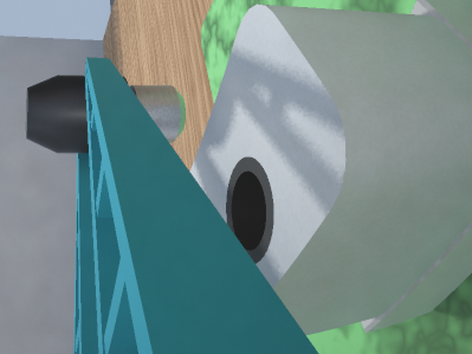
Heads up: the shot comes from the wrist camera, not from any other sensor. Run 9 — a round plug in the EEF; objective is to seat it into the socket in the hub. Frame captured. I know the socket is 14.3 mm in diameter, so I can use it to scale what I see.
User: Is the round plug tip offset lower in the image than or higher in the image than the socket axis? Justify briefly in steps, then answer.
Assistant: Leading end at (178, 114), socket at (247, 210)
Gap along the axis ≈ 2.1 mm
Pushed straight in, it lands at (187, 114)
Its miss has a component of 97.1 px toward the top of the picture
Scale that way ≈ 4.77 px/mm
Offset = 97.1 / 4.77 = 20.4 mm
=> Higher

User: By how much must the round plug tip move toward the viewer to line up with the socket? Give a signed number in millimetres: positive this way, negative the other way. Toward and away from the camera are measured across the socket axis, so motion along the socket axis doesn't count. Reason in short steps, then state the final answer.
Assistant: Leading end at (178, 114), socket at (247, 210)
Gap along the axis ≈ 2.1 mm
Pushed straight in, it lands at (187, 114)
Its miss has a component of 59.4 px away from the viewer
Scale that way ≈ 1.78 px/mm
Offset = 59.4 / 1.78 = 33.4 mm
=> 33.4

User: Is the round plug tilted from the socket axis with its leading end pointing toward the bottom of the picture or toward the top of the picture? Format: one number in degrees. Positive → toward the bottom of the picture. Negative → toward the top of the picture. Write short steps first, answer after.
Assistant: Leading end at (178, 114)
30 mm back along its center line: (53, 113)
If it were straight, that would be at (53, 111)
The difference has a component of 2.1 px toward the bottom of the picture
At about 4.31 px/mm, that's 2.1 / 4.31 = 0.5 mm
Its rear end leans asin(0.5 / 30) = 1° that way, so its leading end points toward the top of the picture
=> -1

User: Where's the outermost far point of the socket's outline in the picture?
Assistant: (231, 207)

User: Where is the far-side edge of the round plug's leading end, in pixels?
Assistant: (172, 115)

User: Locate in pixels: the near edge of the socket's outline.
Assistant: (266, 214)

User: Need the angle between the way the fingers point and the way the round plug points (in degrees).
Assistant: 86°
